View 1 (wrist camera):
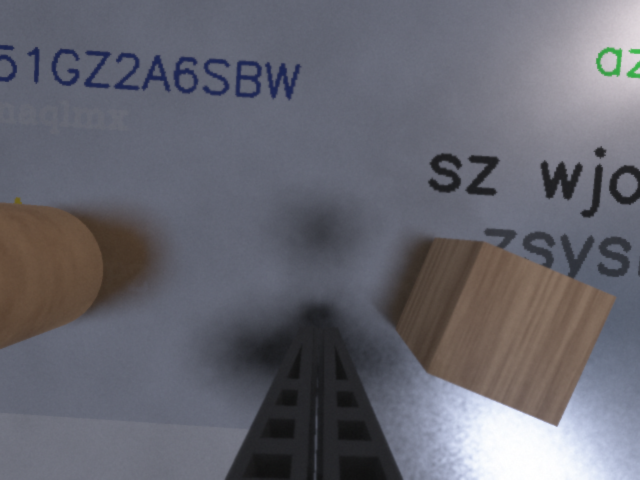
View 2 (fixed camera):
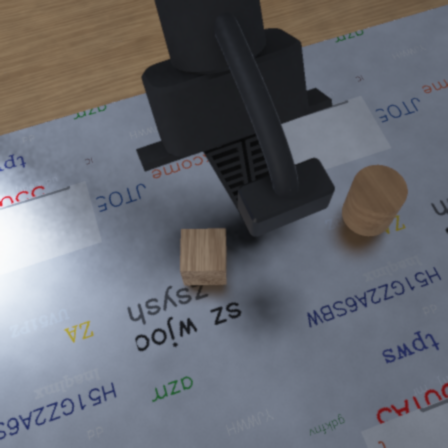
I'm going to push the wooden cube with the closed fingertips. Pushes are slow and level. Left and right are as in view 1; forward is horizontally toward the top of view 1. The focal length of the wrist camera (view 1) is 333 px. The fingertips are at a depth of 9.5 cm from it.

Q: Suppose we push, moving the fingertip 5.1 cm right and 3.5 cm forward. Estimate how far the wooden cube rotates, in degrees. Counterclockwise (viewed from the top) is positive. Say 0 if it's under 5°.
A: -46
